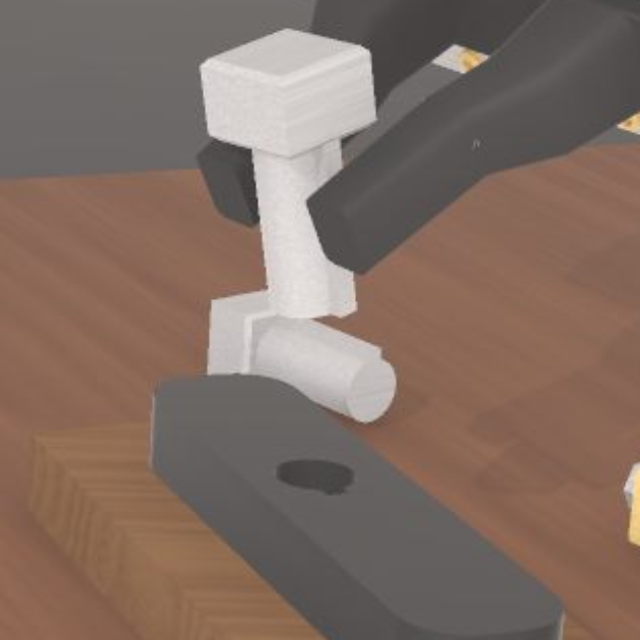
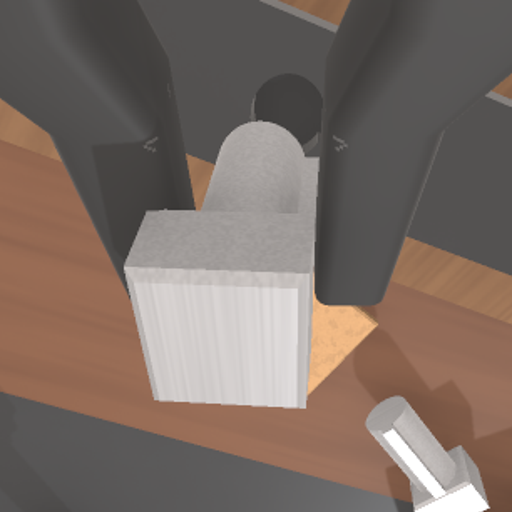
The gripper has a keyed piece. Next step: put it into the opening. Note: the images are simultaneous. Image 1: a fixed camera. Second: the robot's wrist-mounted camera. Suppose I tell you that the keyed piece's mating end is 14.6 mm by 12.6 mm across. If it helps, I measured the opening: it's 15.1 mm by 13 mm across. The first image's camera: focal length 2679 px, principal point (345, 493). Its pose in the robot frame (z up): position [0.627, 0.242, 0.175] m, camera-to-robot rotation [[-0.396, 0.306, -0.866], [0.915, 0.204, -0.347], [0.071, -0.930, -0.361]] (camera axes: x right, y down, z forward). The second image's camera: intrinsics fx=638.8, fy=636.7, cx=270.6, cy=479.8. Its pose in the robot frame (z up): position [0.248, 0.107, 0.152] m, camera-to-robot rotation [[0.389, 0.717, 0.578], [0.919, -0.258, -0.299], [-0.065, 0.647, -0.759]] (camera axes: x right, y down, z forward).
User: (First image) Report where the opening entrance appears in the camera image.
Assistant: (315, 474)
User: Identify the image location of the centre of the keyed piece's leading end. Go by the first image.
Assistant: (311, 301)
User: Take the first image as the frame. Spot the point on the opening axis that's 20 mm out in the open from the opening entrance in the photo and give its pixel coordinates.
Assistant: (324, 352)
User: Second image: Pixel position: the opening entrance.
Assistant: (288, 117)
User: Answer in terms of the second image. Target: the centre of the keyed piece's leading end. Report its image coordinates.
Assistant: (262, 168)
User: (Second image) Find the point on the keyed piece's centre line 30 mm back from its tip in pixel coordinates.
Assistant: (233, 295)
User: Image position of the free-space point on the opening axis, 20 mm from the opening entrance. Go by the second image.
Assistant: (282, 146)
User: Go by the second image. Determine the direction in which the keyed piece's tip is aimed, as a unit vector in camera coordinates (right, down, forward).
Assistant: [0.10, -0.78, 0.62]
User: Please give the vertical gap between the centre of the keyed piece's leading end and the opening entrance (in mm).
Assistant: 28 mm
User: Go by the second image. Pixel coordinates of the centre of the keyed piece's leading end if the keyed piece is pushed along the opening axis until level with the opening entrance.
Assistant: (274, 124)
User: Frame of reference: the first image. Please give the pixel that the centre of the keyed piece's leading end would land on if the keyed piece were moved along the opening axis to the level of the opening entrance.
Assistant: (299, 471)
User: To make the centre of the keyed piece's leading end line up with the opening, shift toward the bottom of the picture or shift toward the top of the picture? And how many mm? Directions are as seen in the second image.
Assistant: up, 1 mm
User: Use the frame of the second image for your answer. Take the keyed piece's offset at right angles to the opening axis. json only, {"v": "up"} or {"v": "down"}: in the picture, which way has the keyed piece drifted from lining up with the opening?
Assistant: {"v": "down"}
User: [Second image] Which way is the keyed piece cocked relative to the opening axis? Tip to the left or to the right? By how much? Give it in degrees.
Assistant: right, 1.9 degrees
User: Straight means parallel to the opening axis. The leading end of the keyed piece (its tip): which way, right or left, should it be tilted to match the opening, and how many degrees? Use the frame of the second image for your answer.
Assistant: Left, 1.9°
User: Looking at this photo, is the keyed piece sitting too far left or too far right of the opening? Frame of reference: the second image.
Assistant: It's sitting too far left.
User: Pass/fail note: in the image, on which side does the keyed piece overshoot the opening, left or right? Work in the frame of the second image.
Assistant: Left
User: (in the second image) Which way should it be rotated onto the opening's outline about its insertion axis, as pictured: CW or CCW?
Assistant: CW
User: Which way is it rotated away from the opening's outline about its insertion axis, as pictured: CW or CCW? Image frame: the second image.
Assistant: CCW
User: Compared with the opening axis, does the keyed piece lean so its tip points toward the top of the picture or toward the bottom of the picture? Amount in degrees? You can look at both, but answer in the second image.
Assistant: up, 11.2 degrees
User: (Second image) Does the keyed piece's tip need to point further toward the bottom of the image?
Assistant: Yes
